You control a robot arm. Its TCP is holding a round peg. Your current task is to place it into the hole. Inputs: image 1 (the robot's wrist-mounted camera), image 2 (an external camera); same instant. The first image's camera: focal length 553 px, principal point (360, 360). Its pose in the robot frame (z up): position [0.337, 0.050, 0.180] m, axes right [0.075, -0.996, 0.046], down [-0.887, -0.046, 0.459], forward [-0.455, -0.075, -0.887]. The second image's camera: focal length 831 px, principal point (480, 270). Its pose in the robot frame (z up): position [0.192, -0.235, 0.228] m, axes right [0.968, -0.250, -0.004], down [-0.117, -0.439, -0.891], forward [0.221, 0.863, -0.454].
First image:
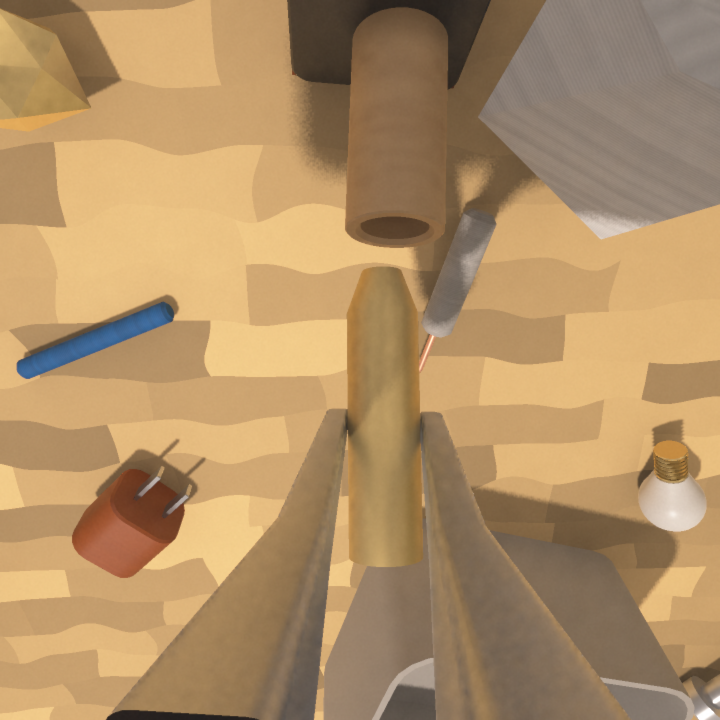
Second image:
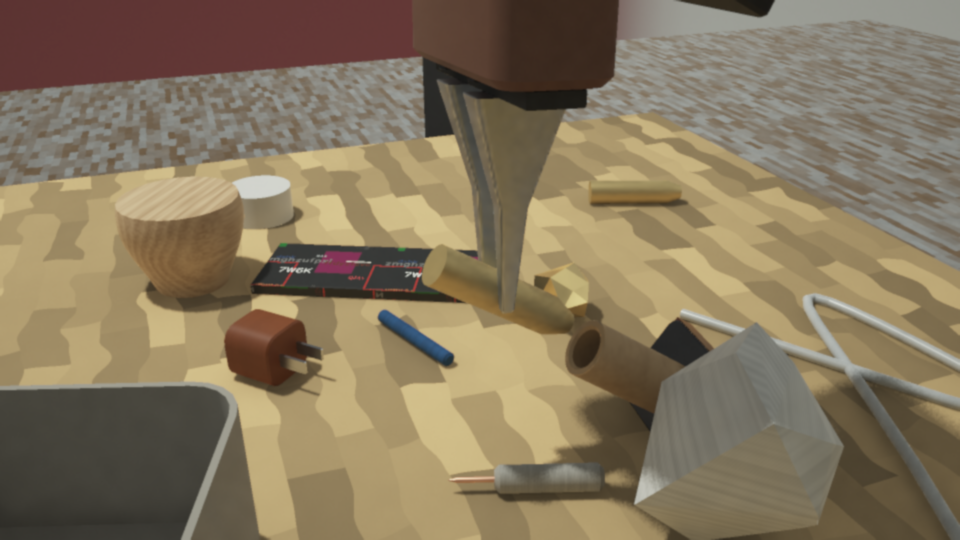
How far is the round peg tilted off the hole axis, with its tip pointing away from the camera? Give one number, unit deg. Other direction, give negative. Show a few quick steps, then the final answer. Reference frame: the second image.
Tip at (566, 323)
50 mm back along its center line: (466, 278)
If it were straight, that would be at (466, 272)
The difference has a component of 2.2 px nearer to the camera
At about 1.14 px/mm, that's 2.2 / 1.14 = 1.9 mm
Its tail end leans asin(1.9 / 50) = 2° that way, so its tip points further from the camera
Answer: +2

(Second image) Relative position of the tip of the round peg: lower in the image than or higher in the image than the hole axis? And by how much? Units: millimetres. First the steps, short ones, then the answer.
Tip at (566, 323), hole at (584, 347)
Gap along the axis ≈ 11.6 mm
Pushed straight in, it lands at (587, 334)
Its miss has a component of 13.6 px toward the top of the picture
Scale that way ≈ 2.45 px/mm
Offset = 13.6 / 2.45 = 5.6 mm
Answer: higher, 5.6 mm

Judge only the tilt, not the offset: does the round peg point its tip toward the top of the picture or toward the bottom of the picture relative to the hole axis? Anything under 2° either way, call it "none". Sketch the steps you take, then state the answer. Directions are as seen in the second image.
Tip at (566, 323)
50 mm back along its center line: (466, 278)
If it were straight, that would be at (466, 272)
The difference has a component of 5.9 px toward the bottom of the picture
At about 2.66 px/mm, that's 5.9 / 2.66 = 2.2 mm
Its tail end leans asin(2.2 / 50) = 3° that way, so its tip points toward the top of the picture
Answer: up

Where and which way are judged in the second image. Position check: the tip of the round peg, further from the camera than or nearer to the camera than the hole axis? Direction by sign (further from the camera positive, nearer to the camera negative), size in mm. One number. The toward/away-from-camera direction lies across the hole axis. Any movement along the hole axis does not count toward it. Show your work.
The second image: tip at (566, 323), hole at (584, 347)
The first image: tip at (381, 271), hole at (394, 231)
Let g be the gap along the axis, d the offset away from the second image's camera, and s the offset downward in the second image
s ≈ -5.5 mm
In the second image it looks 10.6 mm out along the axis: 0.82 g + 0.57 d + 0.01 s = 10.6
In the first image it looks -2.8 mm across the axis (right is positive): -0.99 d + 0.17 s = -2.8
Solving: g = 11.7 mm, d = 1.9 mm
Answer: +1.9
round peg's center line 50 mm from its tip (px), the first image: (384, 490)
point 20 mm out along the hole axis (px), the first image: (392, 312)
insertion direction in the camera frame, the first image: [0.04, -0.99, 0.13]
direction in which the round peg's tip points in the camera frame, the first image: [-0.01, -1.00, 0.10]
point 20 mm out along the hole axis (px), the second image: (546, 328)
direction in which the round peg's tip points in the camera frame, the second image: [0.80, 0.36, 0.47]
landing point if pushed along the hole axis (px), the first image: (383, 223)

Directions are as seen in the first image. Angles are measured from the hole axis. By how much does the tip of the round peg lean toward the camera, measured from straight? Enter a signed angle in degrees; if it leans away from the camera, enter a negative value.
2°
